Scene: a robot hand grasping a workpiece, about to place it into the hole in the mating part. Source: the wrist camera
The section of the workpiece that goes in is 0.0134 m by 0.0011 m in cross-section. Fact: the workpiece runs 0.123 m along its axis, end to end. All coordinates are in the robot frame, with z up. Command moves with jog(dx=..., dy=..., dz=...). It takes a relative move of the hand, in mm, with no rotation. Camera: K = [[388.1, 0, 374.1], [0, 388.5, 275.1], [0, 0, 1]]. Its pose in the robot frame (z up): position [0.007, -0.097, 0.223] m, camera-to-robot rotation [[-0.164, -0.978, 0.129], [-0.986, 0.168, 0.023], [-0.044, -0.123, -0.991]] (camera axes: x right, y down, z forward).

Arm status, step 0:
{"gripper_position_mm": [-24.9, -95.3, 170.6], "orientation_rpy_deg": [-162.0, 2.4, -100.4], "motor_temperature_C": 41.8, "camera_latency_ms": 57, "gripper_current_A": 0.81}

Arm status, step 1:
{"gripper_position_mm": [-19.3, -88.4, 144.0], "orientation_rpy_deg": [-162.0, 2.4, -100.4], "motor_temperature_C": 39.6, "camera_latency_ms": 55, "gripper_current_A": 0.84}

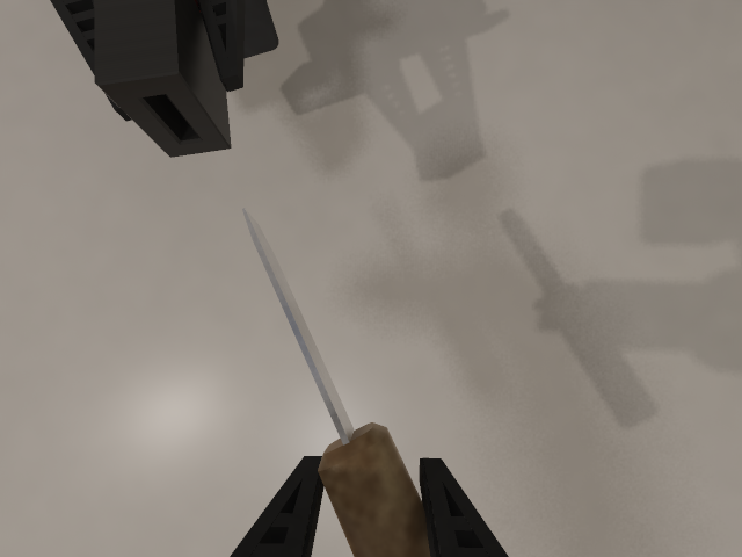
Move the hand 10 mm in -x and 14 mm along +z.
jog(dx=-10.0, dy=0.0, dz=14.0)
